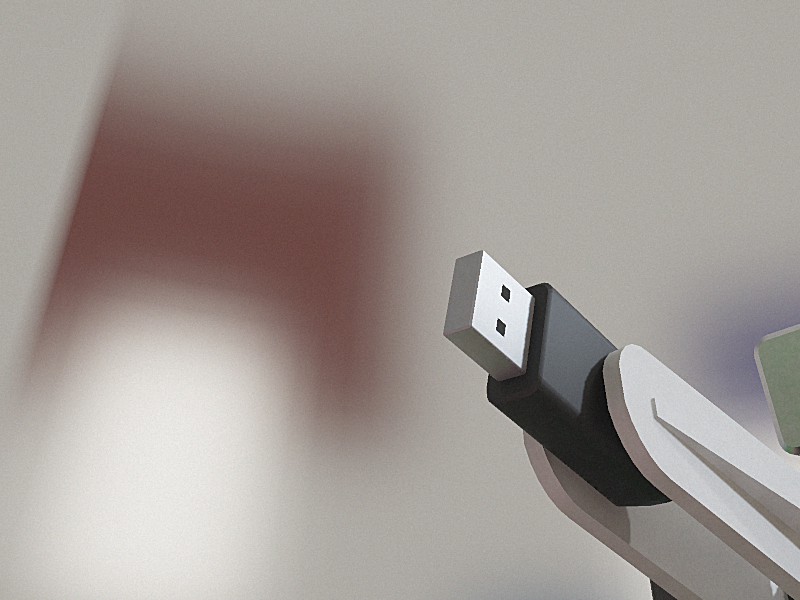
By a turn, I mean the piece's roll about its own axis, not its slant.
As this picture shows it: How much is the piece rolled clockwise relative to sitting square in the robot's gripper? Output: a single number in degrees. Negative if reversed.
+10

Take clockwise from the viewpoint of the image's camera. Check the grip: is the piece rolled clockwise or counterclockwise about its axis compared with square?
clockwise

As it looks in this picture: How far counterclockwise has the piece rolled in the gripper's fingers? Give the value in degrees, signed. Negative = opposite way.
-10
